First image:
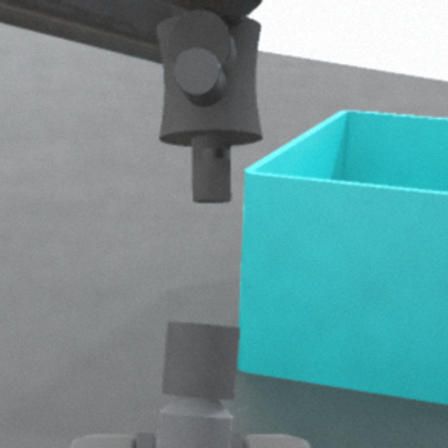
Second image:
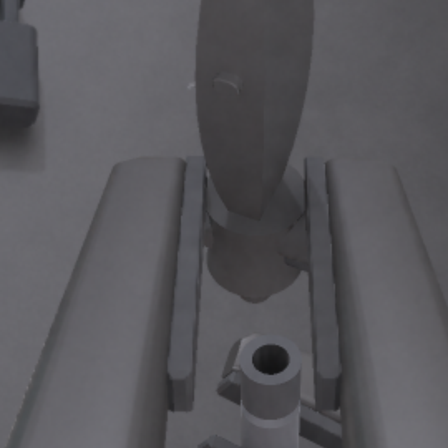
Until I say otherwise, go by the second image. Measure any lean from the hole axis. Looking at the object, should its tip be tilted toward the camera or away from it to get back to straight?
toward

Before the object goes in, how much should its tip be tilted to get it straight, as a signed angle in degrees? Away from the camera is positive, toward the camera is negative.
-6°

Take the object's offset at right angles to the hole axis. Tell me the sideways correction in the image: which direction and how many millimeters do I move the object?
Right, 2 mm
